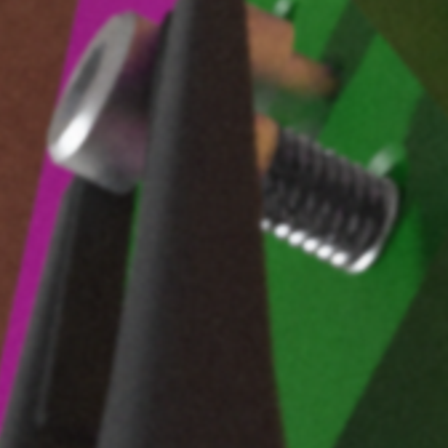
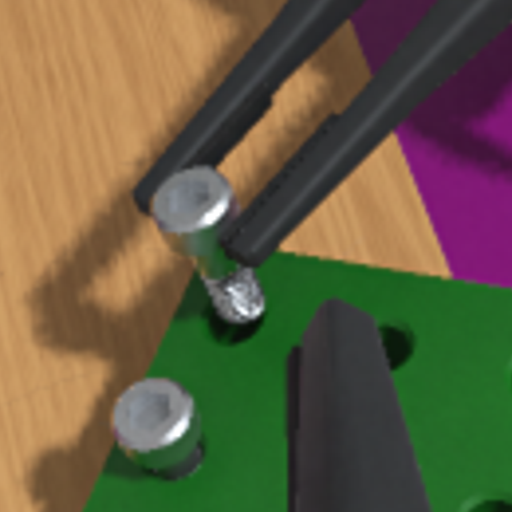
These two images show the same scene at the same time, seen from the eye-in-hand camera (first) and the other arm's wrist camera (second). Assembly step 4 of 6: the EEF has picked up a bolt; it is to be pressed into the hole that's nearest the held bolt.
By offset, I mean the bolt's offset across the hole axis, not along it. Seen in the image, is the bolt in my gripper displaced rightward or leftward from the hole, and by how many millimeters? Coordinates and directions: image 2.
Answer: Rightward, 3.0 mm
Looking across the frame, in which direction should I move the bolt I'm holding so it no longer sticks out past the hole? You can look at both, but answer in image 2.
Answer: To the left.
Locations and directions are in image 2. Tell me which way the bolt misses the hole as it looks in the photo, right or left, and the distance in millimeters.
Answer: Right, 3.0 millimeters
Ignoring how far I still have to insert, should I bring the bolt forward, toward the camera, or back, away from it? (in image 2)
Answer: I should bring it forward.
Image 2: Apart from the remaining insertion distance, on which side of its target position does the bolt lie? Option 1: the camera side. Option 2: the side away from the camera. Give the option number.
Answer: 2
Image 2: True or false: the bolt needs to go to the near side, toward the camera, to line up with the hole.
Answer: True
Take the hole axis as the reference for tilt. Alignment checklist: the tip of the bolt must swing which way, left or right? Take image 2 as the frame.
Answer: left
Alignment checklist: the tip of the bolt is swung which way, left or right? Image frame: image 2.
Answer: right
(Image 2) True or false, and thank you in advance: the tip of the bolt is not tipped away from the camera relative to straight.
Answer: True
